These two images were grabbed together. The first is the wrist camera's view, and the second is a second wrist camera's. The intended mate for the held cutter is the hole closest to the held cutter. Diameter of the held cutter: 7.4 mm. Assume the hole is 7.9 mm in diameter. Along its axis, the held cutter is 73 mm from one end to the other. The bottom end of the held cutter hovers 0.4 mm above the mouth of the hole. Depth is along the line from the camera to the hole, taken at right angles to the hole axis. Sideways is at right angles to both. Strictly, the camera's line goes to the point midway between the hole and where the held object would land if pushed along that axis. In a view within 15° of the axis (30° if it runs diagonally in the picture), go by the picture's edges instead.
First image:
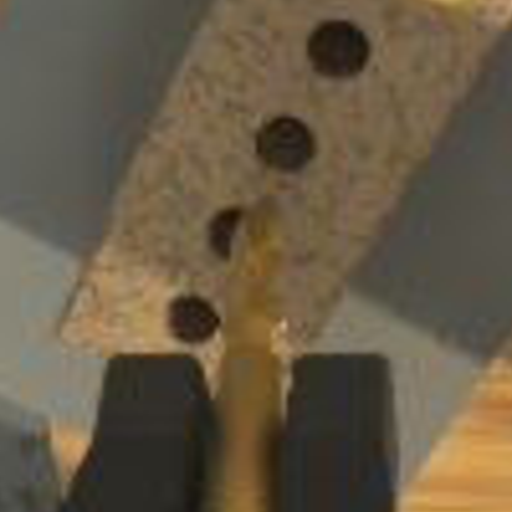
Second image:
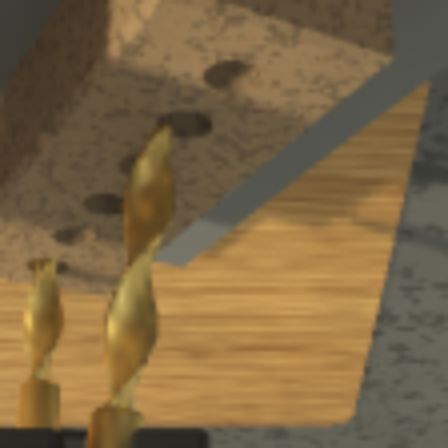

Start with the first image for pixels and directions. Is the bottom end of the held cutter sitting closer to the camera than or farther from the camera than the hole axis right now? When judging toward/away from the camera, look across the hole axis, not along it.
closer
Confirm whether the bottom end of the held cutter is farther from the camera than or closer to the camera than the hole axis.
closer
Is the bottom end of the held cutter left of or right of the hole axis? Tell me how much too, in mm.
right, 2.5 mm
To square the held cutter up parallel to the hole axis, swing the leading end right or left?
right
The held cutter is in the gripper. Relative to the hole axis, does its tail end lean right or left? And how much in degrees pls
right, 5°
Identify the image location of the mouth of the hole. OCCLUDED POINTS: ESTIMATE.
(236, 234)
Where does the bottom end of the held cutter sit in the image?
(262, 218)
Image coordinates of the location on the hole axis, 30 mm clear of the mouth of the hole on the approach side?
(198, 347)
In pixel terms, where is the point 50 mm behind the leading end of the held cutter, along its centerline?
(247, 418)
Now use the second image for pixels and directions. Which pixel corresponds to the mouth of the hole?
(184, 125)
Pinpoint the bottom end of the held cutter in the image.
(160, 136)
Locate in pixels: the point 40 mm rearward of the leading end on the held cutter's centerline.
(119, 410)
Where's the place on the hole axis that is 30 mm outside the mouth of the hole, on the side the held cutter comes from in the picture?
(177, 328)
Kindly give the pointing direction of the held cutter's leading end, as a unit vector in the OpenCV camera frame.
[0.09, -0.97, 0.23]
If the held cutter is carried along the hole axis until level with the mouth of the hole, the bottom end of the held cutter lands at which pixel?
(160, 134)
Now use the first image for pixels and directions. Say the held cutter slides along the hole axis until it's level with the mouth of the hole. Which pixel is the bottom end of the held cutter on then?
(262, 217)
